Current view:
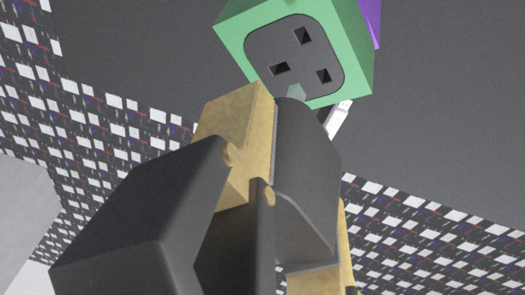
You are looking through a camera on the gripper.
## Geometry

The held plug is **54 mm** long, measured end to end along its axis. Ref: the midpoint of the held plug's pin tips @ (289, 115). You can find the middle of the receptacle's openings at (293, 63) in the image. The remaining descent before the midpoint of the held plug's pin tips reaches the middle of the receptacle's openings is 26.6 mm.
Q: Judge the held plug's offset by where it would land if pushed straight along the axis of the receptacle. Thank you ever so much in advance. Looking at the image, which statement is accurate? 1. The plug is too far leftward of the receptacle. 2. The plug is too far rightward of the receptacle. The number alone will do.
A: 2
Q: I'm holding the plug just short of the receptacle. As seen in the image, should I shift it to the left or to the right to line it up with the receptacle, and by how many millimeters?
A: To the left, 4.0 mm
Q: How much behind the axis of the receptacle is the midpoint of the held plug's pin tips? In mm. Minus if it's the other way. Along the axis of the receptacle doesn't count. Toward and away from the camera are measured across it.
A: 5.5
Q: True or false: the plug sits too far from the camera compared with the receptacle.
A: True
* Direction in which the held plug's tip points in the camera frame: [0.21, -0.75, 0.63]
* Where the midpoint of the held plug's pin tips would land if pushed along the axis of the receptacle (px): (299, 75)
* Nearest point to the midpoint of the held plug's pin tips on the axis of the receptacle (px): (282, 103)
